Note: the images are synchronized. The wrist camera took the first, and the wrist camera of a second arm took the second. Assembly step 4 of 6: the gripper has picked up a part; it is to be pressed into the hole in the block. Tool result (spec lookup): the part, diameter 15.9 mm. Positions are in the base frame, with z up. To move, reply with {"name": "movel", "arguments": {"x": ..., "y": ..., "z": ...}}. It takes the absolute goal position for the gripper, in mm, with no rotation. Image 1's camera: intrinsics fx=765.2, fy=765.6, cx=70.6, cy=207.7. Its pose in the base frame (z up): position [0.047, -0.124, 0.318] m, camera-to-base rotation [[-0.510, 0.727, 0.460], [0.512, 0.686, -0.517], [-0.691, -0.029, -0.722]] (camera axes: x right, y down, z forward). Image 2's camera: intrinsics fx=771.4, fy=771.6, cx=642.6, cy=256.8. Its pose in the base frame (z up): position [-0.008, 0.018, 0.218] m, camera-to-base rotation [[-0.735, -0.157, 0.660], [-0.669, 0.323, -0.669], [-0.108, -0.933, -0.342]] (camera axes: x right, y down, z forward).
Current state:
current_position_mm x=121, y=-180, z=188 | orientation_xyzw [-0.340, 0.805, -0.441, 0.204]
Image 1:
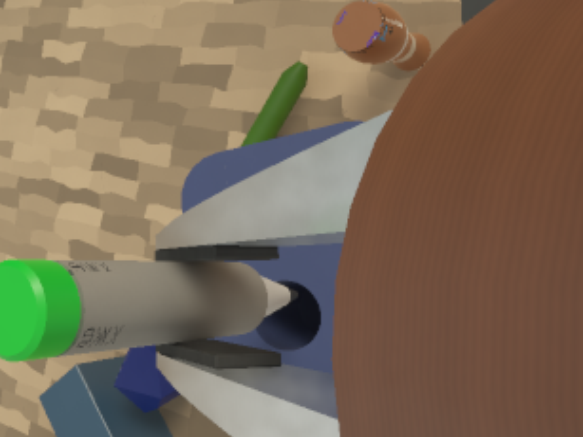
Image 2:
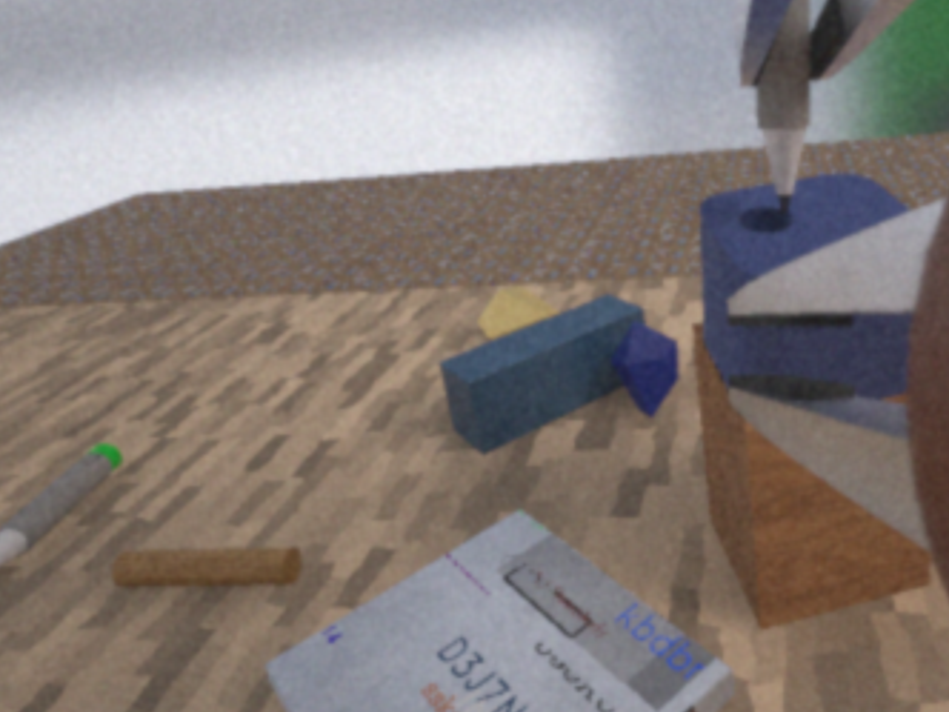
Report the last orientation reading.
[-0.340, 0.805, -0.441, 0.204]
